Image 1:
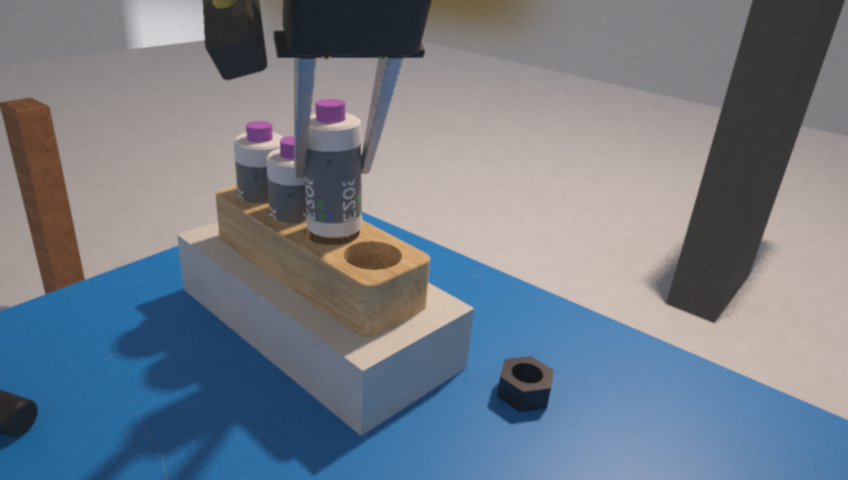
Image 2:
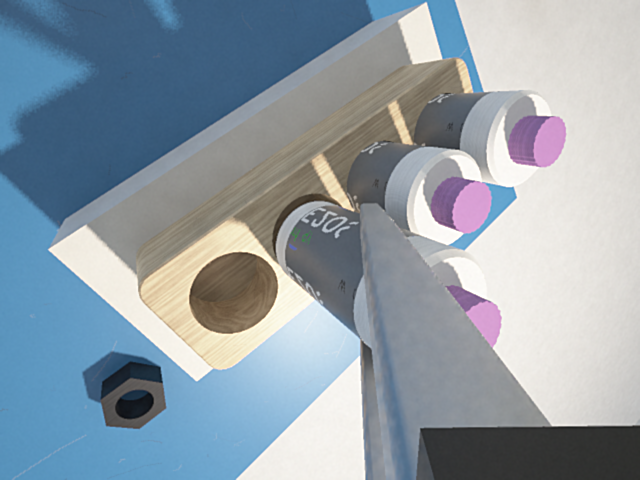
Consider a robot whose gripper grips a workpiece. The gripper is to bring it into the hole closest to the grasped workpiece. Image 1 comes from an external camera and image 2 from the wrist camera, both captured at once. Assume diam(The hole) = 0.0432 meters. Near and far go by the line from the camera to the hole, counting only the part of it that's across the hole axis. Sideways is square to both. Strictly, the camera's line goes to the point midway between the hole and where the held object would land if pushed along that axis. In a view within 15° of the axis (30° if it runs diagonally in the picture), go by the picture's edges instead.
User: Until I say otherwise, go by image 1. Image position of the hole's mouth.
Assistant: x=331, y=231

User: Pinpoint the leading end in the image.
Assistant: x=334, y=226

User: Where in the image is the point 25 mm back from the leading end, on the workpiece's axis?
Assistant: x=333, y=197

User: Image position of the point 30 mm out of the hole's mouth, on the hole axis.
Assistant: x=332, y=196

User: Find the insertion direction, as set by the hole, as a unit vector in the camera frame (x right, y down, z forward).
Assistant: [-0.07, 0.88, 0.46]

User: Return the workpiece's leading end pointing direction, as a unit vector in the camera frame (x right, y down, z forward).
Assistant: [-0.03, 0.89, 0.45]

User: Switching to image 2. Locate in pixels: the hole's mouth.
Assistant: x=312, y=235

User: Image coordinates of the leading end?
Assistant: x=314, y=242

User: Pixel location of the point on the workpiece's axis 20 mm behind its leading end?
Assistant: x=334, y=254

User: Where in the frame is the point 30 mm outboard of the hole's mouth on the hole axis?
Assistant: x=341, y=254

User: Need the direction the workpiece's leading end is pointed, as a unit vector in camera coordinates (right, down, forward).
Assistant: [-0.48, -0.27, 0.84]

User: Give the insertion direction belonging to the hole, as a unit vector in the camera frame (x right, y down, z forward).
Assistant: [-0.45, -0.30, 0.84]

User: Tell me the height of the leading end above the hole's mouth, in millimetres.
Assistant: 5

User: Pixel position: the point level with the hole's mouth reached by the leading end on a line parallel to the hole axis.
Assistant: x=310, y=239

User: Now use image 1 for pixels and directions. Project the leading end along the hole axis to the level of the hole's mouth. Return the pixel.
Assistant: x=334, y=232

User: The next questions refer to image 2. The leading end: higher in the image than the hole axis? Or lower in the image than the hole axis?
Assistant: lower

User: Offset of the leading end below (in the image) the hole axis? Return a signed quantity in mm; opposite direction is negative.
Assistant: +3

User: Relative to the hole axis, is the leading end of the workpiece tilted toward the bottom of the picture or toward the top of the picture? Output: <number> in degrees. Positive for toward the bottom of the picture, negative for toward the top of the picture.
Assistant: +2

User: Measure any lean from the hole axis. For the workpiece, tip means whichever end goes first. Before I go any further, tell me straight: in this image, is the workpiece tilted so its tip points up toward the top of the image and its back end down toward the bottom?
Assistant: No

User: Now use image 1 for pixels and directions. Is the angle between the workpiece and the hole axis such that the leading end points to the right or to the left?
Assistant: right

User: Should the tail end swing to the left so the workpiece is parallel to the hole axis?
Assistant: no
